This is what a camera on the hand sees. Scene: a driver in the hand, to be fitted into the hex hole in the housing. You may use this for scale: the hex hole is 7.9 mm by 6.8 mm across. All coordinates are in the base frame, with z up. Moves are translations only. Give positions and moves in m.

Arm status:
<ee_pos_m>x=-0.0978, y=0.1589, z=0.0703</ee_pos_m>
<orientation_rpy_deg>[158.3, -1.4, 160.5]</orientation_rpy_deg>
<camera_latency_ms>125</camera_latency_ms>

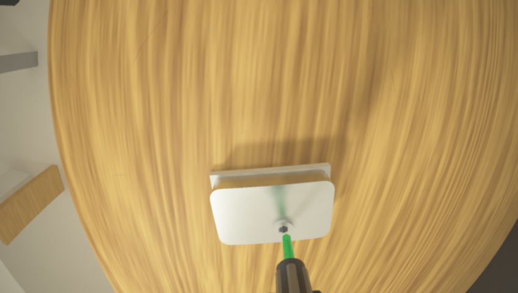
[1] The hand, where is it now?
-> x=-0.0978, y=0.1589, z=0.0703
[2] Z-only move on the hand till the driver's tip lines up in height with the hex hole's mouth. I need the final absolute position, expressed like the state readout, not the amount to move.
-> x=-0.0978, y=0.1589, z=0.0620
